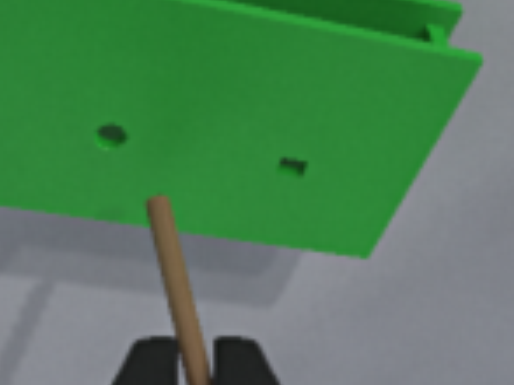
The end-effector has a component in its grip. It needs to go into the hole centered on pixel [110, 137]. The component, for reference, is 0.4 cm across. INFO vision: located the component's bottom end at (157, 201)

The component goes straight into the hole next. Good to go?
Not yet. Tilt the component's rear end 8° left and 14° to the near side, pivoting on its tip. Shift the component 6.8 mm left and 8.5 mm to the near side. Then guide it straight in.
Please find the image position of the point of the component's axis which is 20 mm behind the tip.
(182, 310)
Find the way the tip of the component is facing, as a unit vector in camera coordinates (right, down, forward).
[-0.21, -0.88, 0.42]
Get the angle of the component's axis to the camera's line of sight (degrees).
59
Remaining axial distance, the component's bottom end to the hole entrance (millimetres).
6.1 mm
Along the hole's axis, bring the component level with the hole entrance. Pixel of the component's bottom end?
(155, 174)
